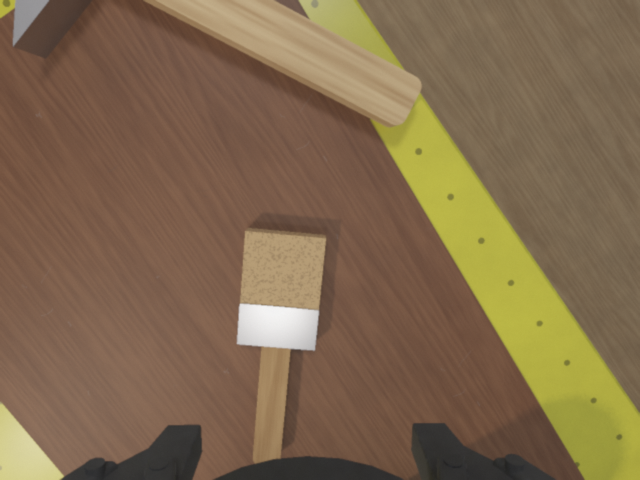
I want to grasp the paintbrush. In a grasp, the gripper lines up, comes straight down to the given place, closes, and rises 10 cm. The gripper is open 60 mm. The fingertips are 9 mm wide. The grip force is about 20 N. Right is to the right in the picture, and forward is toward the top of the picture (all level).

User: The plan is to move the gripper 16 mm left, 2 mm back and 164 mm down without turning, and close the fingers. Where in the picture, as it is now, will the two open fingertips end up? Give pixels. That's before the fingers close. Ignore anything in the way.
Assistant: (234, 286) and (330, 286)

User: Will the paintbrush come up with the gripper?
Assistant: Yes

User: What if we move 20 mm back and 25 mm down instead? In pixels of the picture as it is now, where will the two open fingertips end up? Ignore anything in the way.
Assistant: (220, 447) and (393, 446)

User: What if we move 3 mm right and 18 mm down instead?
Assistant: (224, 405) and (409, 404)

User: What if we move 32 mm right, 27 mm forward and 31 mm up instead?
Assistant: (315, 410) and (595, 408)

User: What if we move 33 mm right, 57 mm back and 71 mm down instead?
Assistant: (314, 458) and (444, 456)

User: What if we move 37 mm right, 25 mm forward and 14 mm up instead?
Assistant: (333, 380) and (574, 379)

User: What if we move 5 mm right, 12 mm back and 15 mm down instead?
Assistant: (230, 443) and (416, 442)
